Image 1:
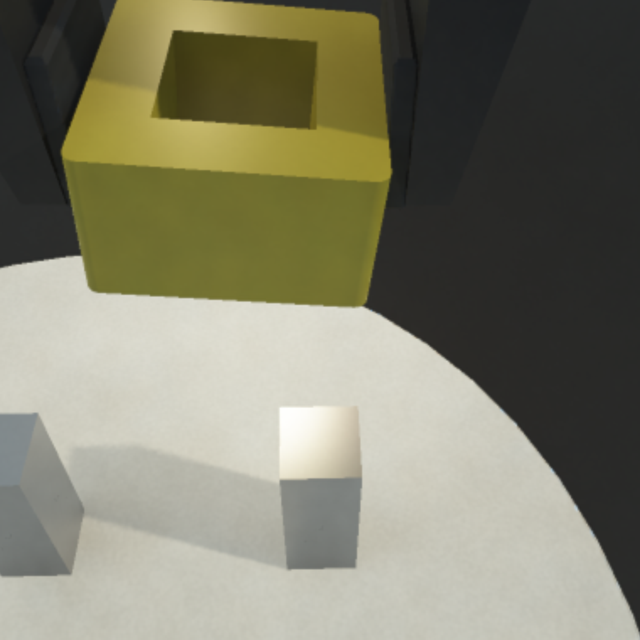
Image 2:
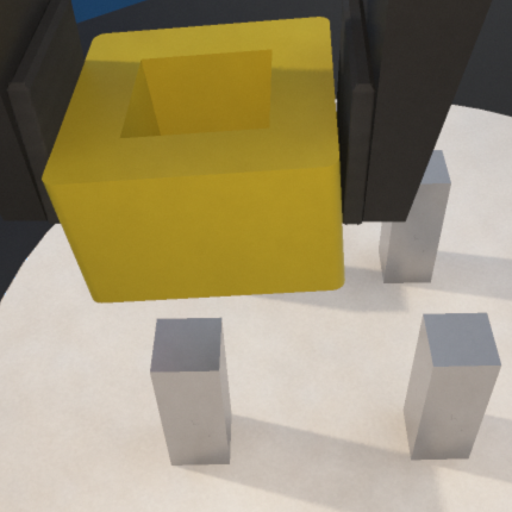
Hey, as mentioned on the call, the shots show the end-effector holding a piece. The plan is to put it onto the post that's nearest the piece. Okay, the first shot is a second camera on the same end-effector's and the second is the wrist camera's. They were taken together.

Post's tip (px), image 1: (320, 441)
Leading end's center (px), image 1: (238, 206)
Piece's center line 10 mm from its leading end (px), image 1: (239, 131)
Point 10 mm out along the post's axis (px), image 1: (319, 399)
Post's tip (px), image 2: (187, 344)
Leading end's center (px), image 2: (224, 212)
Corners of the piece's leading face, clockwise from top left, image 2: (129, 149), (335, 135), (345, 291), (90, 305)
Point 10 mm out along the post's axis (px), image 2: (180, 302)
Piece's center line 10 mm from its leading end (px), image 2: (210, 142)
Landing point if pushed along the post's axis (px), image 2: (239, 385)
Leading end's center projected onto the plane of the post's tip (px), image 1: (258, 391)
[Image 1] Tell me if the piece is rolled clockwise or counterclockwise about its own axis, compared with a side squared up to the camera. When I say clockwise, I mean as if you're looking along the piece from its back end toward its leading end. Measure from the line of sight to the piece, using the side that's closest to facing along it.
Clockwise
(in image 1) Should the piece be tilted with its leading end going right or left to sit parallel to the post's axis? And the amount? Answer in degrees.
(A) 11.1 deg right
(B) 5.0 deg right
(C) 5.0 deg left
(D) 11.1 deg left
B
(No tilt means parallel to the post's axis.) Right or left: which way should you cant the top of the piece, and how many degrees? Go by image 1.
Left, 5.0 degrees
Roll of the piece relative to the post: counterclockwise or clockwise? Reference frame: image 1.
Clockwise
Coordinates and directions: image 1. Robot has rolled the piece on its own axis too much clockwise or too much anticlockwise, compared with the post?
clockwise
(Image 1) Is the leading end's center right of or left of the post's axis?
Left
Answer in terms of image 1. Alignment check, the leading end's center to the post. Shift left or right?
Right
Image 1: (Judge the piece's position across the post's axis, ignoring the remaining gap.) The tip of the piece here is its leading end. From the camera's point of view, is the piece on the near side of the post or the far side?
The far side.
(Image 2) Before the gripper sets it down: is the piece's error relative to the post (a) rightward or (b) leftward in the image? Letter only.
a
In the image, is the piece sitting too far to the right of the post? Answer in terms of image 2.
Yes
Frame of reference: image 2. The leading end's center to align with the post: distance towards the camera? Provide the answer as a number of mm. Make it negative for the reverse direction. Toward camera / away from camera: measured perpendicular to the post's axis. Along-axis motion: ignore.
-9.1
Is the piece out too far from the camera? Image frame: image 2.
No
